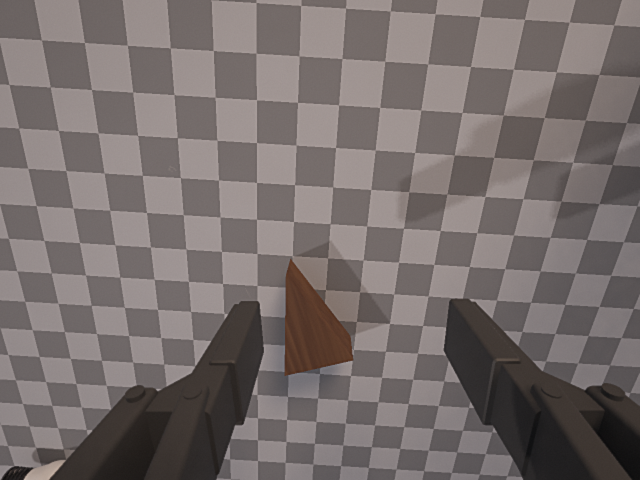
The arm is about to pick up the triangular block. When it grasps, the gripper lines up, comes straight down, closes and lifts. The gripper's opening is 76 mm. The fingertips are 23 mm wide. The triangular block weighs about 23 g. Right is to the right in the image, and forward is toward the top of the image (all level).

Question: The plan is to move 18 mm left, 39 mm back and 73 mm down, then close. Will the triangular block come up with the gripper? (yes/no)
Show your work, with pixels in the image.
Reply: Open fingertips: (258, 315) and (373, 314)
Their height above the table: 4 mm
Way in: clear.
The fingers overlap it by 21 mm from their tips.
Width at the pads: 36 mm
Once gripped, the pads press on it about 20° from head-on.
Weight: about 23 g
Center of mass: (309, 327), 4 mm horizontally from the middle of where it's gripped
The pads can hold that.
Answer: yes

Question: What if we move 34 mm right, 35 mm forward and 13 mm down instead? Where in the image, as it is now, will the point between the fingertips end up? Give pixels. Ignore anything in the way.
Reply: (436, 238)

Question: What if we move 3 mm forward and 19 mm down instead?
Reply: (349, 297)

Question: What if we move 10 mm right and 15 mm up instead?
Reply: (382, 349)

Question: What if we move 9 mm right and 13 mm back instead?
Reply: (374, 352)
